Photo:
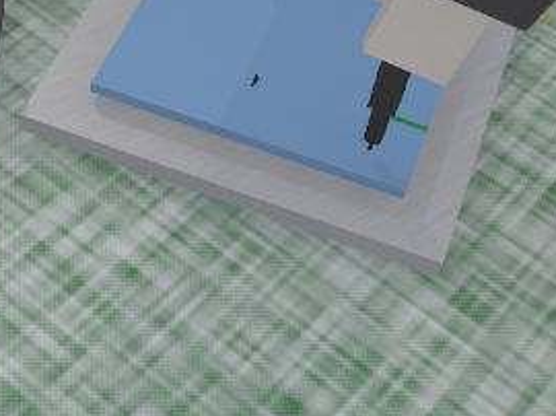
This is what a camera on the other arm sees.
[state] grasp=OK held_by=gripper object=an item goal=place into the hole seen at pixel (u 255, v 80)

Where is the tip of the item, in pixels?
(371, 145)
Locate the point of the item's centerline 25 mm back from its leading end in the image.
(392, 77)
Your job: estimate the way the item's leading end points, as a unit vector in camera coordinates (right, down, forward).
[-0.02, 0.53, 0.85]
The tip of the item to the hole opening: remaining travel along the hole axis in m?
0.0021 m
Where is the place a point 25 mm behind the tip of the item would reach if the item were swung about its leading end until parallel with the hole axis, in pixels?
(395, 69)
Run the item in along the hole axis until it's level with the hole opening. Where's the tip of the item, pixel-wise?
(369, 151)
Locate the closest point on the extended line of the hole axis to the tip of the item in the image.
(256, 74)
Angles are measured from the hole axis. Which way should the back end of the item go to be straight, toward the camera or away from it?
Away from the camera, by 6°.
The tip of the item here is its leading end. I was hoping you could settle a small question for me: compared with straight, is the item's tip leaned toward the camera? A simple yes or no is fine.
No
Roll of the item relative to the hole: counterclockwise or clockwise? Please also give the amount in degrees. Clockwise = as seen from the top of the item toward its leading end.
Can't tell exactly from this view: somewhere between 26 degrees clockwise and 13 degrees counterclockwise. I'd look again from closer, or from another side.
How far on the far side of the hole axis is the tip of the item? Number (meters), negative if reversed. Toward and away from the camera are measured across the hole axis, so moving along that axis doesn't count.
-0.0134
